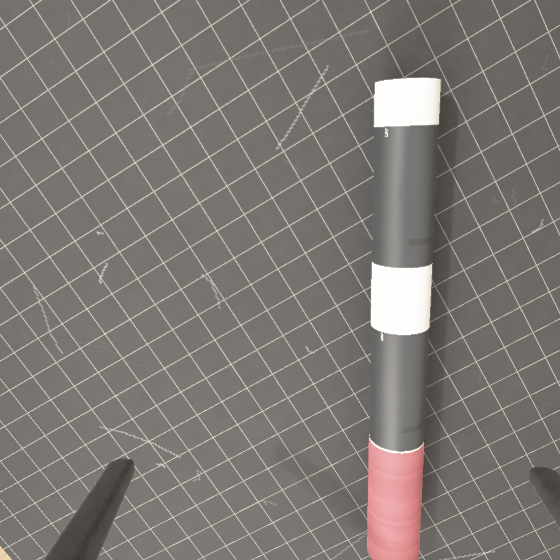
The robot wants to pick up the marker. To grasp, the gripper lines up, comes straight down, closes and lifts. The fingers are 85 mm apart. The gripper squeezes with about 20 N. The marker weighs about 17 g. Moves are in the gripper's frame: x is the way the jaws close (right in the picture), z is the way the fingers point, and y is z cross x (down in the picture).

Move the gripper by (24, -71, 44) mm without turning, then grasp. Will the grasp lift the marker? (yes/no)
yes
